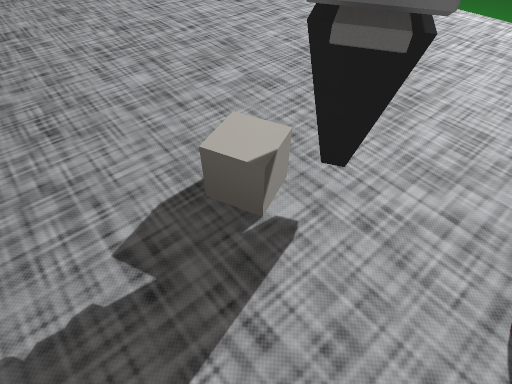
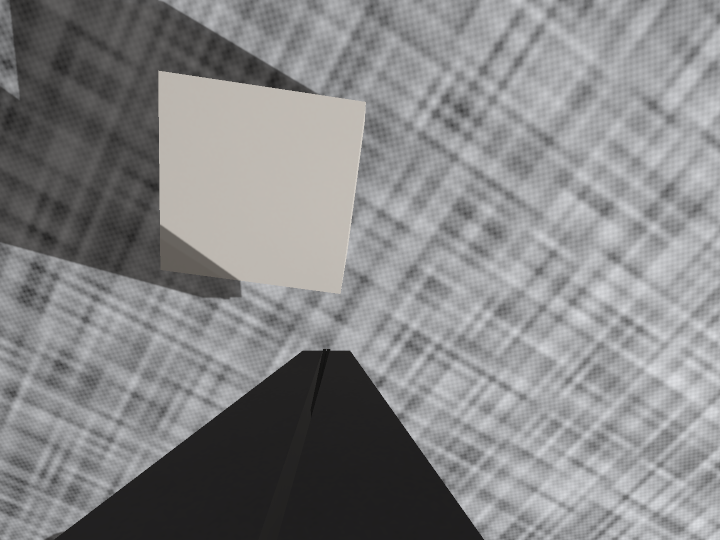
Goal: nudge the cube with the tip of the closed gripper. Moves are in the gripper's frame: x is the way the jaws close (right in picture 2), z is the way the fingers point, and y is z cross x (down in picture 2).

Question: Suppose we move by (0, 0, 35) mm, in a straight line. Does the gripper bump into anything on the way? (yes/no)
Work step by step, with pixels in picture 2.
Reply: Path of the gripper's tip: (327, 370) to (336, 318)
Height above the table: 26 mm to -9 mm
After 26 mm, a finger hits the table at (336, 311).
Answer: yes

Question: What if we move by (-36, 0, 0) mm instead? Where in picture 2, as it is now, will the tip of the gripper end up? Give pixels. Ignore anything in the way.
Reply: (195, 371)

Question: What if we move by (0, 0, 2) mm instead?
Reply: (328, 365)
